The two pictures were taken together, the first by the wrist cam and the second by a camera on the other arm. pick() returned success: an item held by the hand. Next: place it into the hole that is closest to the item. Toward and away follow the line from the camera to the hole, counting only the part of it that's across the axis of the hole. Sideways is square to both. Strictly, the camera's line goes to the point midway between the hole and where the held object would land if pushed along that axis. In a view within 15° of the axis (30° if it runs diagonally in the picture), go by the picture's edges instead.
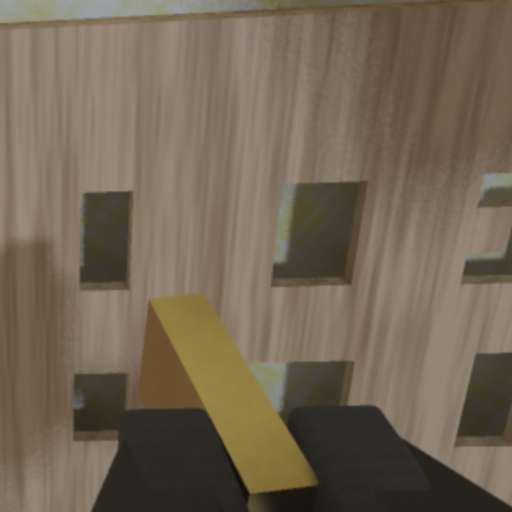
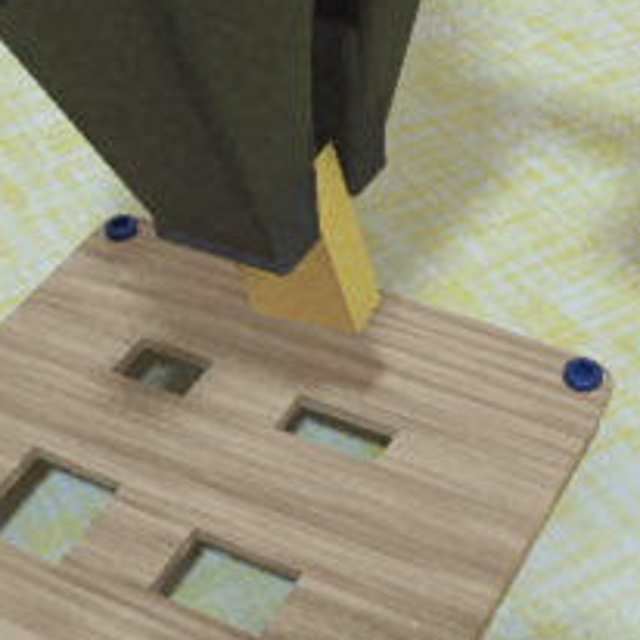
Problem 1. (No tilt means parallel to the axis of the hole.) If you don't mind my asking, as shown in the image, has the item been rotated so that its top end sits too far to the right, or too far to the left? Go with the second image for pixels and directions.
Its top end sits 11° too far to the left.

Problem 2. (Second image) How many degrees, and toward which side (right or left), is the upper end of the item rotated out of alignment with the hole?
11° to the left

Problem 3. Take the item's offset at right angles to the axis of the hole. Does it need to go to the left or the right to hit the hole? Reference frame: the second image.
right

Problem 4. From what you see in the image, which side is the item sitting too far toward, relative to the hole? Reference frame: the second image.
The left

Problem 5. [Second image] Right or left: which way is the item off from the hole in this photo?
It's off to the left.

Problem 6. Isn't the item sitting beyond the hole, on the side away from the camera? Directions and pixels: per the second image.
No
